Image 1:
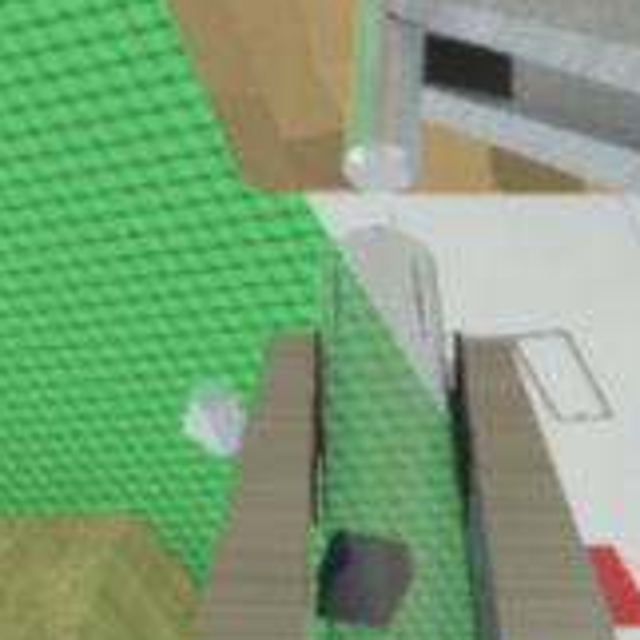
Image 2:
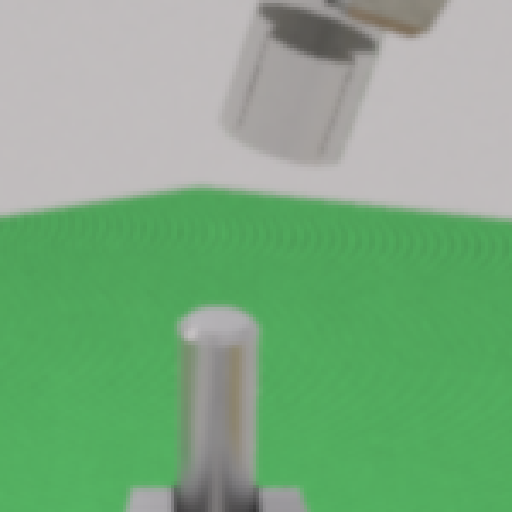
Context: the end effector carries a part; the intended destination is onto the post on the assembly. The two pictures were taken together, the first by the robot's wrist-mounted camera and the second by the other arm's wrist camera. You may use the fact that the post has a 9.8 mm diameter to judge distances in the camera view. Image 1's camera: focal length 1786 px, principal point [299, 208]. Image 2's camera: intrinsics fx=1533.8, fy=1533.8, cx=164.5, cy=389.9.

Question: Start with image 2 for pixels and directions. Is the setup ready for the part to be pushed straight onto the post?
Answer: Not yet. Tilt the part's tail end 16.3° to the left, pivoting on its leading end. Move the part 7 mm to the left and 2 mm nearer to the camera. Then guide it straight on.
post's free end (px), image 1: [380, 175]
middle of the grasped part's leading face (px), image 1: [375, 275]
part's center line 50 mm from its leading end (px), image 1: [399, 582]
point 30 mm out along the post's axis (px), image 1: [367, 362]
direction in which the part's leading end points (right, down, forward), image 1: [-0.01, -0.57, 0.82]
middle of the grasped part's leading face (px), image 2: [279, 140]
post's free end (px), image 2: [218, 319]
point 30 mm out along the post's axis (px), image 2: [223, 76]
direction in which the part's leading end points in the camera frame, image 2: [-0.28, 0.85, 0.45]
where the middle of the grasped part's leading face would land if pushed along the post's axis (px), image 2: [273, 314]
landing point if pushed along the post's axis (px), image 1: [384, 140]
